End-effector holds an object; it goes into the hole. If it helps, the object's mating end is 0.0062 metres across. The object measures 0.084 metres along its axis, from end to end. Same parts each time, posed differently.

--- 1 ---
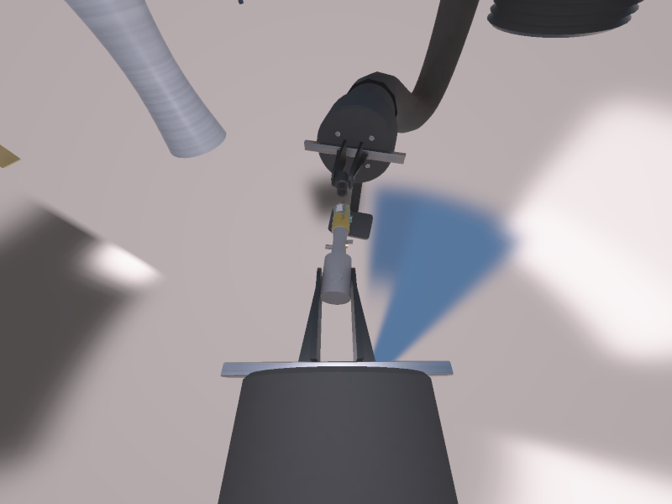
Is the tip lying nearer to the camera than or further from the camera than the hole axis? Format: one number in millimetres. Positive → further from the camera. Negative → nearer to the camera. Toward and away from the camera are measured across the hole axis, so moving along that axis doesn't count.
-2.3

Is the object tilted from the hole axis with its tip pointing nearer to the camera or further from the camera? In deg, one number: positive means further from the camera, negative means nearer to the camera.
3

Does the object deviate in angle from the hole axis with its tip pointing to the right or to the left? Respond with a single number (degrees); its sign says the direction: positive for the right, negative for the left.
4

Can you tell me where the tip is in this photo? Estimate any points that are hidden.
(342, 204)

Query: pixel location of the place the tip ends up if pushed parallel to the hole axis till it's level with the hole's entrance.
(342, 190)

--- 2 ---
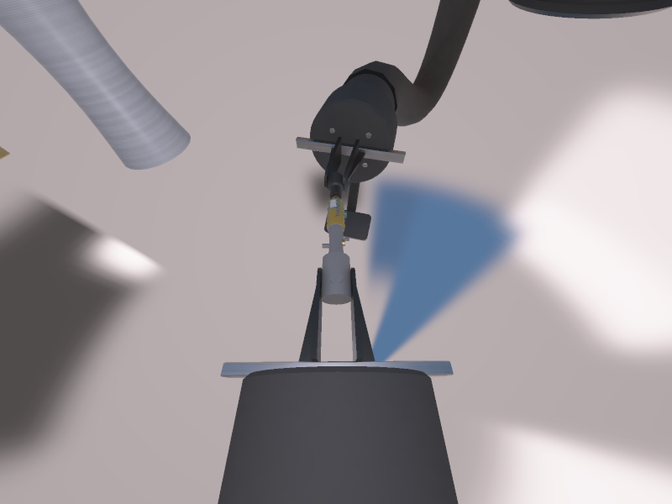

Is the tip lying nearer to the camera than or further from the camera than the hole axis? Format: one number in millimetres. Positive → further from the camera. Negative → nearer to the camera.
0.0

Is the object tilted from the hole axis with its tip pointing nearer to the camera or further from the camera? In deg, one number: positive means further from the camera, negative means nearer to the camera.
0

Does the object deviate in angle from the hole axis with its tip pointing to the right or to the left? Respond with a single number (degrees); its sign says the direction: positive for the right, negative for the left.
0

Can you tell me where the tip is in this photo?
(335, 198)

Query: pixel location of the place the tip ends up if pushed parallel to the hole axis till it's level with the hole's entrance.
(335, 196)

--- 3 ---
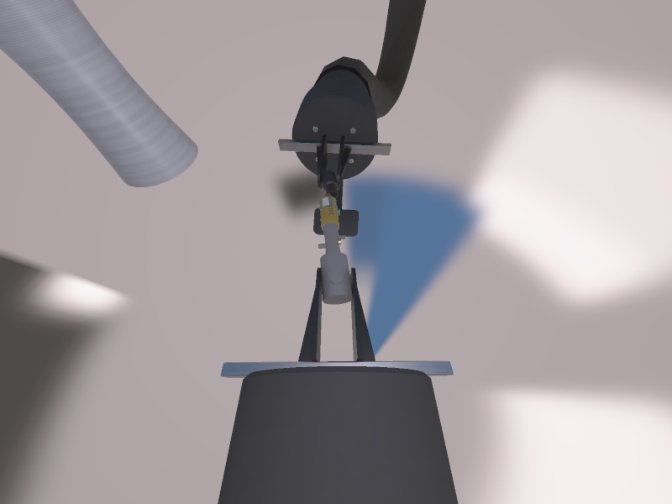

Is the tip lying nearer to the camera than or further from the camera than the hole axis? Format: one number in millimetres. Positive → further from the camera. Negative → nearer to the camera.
-0.8

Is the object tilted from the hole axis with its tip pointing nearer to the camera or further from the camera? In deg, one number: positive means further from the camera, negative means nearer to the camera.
-2

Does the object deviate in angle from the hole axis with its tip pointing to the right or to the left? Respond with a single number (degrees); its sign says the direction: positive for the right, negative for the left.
5

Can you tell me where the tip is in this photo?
(327, 195)

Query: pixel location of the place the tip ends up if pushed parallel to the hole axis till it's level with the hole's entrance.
(327, 195)

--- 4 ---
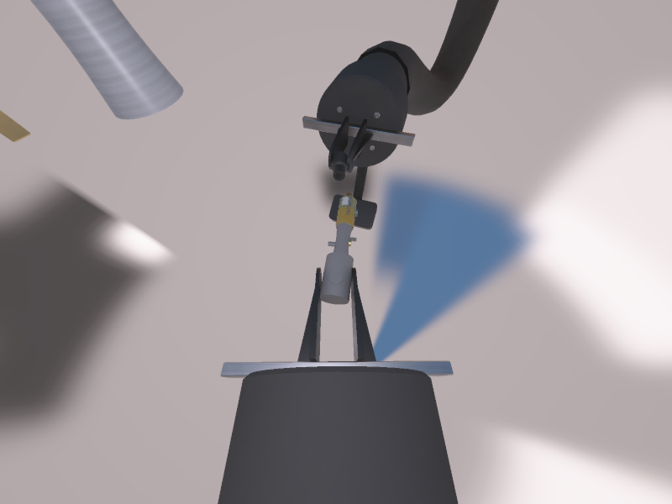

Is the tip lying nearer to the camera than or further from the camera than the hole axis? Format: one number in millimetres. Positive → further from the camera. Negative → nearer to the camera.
8.1

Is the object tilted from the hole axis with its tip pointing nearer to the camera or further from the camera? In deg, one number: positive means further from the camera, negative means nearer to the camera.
-2

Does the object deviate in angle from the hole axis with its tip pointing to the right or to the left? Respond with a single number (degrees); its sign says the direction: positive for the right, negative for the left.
5

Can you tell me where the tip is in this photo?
(349, 195)

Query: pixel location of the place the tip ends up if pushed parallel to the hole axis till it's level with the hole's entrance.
(349, 184)
